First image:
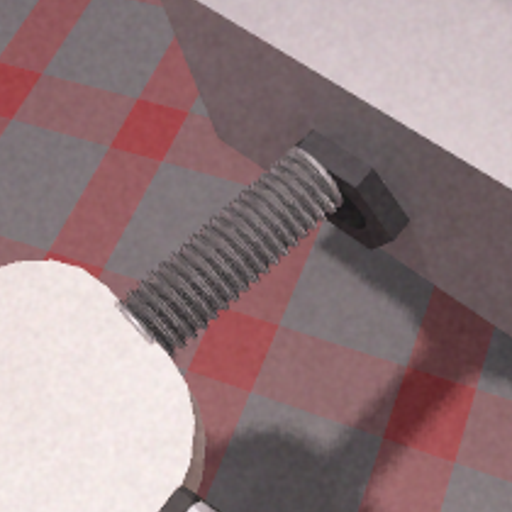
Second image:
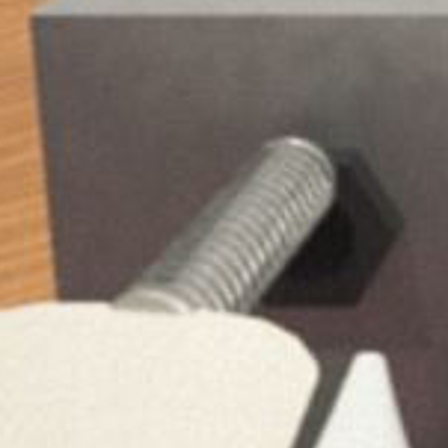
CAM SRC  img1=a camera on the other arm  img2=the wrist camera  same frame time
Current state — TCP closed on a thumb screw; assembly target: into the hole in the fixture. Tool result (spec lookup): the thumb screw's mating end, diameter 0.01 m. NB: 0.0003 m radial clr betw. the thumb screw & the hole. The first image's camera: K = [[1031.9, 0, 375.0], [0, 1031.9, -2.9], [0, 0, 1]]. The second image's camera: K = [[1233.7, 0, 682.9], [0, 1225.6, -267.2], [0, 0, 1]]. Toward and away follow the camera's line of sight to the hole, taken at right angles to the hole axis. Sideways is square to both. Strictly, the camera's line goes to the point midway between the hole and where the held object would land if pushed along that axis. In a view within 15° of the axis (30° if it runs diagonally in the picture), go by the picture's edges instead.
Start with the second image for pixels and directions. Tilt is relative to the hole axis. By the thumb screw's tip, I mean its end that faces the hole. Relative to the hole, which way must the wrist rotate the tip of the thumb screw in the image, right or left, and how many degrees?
Left, 6 degrees
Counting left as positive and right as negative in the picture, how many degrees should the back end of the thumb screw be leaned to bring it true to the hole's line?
-6°
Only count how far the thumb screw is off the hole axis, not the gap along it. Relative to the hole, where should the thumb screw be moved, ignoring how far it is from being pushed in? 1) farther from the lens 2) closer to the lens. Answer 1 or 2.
1
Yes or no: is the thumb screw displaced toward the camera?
Yes
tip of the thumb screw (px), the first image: [317, 175]
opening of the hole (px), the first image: [334, 201]
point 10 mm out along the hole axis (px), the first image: [285, 258]
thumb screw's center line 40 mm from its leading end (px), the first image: [56, 409]
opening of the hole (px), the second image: [306, 237]
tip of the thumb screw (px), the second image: [294, 179]
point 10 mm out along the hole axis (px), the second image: [277, 293]
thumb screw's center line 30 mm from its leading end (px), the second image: [142, 356]
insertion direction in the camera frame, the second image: [0.00, -0.17, 0.99]
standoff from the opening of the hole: 1.0 mm
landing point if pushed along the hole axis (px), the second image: [297, 174]
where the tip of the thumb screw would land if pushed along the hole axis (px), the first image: [322, 169]
